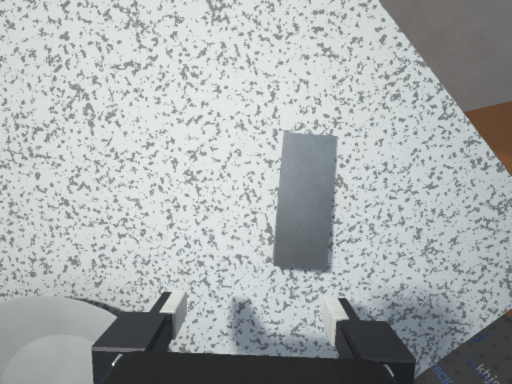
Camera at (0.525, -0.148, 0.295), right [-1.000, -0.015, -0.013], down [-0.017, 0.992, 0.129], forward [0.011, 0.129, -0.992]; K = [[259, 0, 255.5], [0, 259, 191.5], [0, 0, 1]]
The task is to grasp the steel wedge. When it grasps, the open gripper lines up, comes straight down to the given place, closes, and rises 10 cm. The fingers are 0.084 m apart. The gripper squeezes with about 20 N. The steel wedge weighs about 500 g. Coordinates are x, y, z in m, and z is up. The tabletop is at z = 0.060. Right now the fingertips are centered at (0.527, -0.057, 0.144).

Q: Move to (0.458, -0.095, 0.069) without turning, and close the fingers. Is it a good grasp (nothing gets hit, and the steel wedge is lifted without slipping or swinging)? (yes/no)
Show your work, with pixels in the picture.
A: Open fingertips: (286, 217) and (380, 220)
Their height above the table: 0.009 m
Way in: a finger hits the steel wedge at (278, 227).
Answer: no

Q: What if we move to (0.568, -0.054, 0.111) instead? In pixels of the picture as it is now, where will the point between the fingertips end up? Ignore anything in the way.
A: (199, 282)

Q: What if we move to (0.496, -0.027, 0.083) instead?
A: (290, 298)
